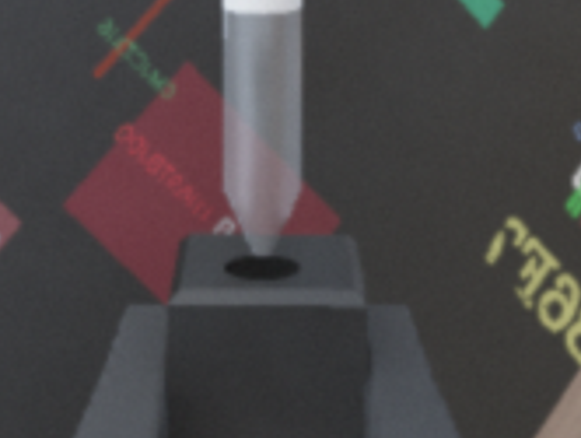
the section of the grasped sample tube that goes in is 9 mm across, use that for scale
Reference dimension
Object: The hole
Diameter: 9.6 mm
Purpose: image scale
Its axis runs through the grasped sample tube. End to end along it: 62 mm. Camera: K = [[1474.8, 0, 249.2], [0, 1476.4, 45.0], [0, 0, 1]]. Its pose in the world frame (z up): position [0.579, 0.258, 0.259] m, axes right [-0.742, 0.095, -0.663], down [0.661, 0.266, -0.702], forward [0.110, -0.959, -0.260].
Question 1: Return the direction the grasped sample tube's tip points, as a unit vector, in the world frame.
[0.67, 0.09, -0.74]
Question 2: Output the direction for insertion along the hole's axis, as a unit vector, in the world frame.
[0.67, 0.09, -0.74]
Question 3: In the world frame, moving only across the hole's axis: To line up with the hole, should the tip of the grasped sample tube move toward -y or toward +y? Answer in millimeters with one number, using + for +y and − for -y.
0.0
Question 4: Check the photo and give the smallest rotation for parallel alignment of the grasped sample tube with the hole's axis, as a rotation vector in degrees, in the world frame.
[0, 0, 0]
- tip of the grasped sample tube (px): (262, 253)
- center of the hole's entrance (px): (262, 267)
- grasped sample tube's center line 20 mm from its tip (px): (262, 93)
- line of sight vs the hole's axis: 71.0°
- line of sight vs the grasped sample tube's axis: 71.6°
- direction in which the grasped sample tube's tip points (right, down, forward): [0.00, 0.98, 0.18]
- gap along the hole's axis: 1.8 mm
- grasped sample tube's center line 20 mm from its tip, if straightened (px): (262, 93)
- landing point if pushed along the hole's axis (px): (262, 267)
